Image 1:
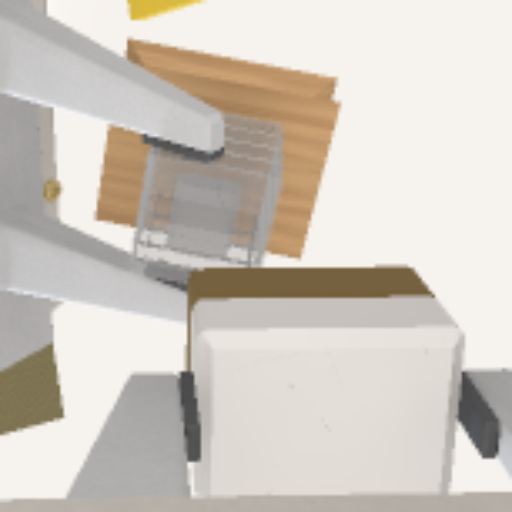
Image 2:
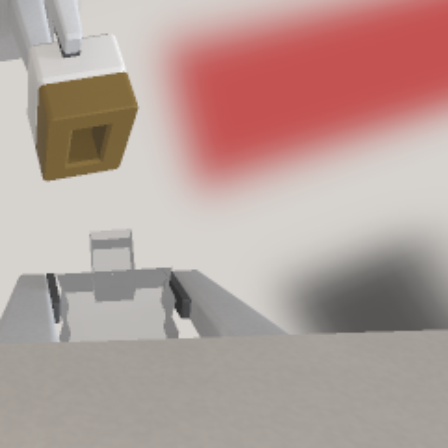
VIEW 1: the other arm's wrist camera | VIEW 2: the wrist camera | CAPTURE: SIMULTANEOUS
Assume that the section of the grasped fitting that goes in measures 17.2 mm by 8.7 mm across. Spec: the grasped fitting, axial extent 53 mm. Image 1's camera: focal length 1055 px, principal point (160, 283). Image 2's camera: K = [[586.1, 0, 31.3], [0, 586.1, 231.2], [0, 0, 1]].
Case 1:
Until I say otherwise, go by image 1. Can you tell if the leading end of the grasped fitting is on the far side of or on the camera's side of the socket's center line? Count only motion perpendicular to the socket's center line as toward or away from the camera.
Camera's side
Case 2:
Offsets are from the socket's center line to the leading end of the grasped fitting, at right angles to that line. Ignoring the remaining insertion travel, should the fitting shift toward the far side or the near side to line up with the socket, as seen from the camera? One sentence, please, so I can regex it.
It should shift toward the far side.
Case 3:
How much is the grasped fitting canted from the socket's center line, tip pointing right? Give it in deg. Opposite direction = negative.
-10
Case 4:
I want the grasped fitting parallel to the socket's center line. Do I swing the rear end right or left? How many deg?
10° left
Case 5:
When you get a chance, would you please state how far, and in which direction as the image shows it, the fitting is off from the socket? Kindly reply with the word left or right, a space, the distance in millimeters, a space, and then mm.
left 10.4 mm
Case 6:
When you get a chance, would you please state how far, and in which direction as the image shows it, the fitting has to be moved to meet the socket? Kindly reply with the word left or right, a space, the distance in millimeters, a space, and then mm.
right 10.4 mm
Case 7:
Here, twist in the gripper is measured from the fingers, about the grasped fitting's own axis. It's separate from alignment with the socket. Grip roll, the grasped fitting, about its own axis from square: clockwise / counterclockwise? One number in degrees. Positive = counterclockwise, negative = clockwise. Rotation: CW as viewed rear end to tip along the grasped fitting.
10
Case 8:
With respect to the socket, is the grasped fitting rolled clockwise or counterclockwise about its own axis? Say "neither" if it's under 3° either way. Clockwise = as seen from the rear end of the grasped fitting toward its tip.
Counterclockwise
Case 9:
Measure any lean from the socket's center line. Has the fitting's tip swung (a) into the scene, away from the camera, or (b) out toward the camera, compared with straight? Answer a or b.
a
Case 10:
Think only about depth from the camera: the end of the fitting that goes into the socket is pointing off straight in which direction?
Away from the camera
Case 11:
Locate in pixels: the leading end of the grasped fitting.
(199, 252)
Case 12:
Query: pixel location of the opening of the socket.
(299, 344)
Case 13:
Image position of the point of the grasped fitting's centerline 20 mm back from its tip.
(207, 201)
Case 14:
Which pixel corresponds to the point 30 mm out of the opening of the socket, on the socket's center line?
(272, 273)
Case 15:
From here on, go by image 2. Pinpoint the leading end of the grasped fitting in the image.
(110, 239)
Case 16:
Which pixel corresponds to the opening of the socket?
(87, 147)
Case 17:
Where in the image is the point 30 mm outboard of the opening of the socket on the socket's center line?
(117, 252)
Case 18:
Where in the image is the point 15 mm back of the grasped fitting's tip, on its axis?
(115, 307)
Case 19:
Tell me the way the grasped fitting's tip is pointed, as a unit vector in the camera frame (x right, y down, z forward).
[-0.03, -0.96, 0.27]
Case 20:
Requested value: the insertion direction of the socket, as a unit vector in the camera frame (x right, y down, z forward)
[-0.20, -0.90, 0.38]
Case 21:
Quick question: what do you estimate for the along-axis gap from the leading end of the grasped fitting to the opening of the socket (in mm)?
30.8
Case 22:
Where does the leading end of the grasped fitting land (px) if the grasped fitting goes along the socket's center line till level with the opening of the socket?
(78, 124)
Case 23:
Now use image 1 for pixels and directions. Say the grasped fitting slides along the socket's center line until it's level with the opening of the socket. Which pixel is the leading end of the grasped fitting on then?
(212, 320)
